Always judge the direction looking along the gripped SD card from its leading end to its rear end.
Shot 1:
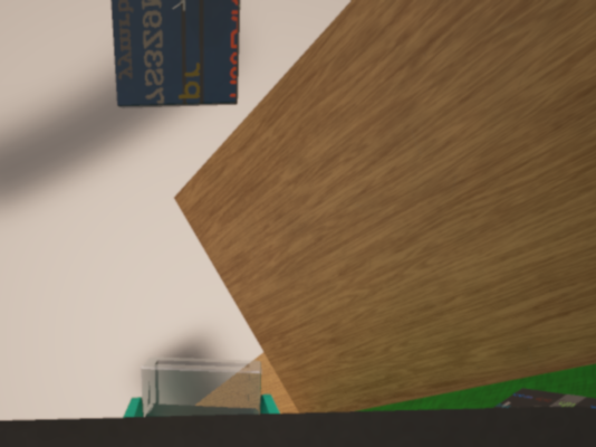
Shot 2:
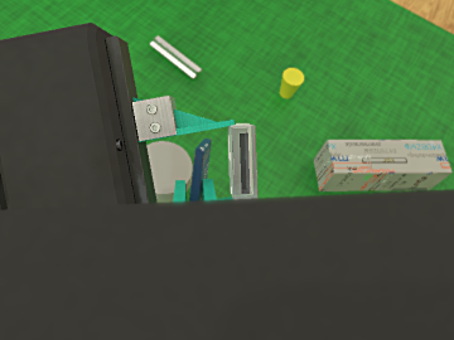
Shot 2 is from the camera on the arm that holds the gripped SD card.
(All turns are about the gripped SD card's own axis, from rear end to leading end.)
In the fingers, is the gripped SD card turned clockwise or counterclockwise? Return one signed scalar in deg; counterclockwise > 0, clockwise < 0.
9
